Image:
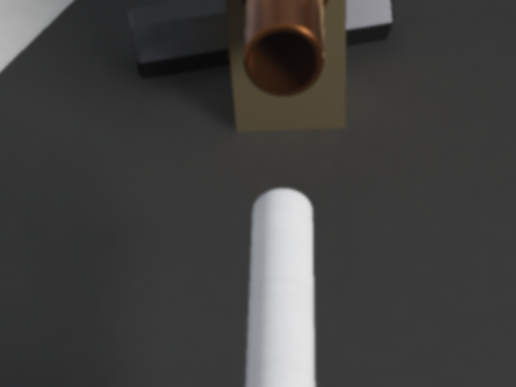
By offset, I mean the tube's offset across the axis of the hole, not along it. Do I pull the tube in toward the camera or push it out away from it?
Pull it in toward the camera, 1.4 mm.
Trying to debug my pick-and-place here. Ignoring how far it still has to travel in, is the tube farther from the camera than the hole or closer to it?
Farther
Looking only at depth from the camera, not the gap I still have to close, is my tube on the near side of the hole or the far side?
It's on the far side.
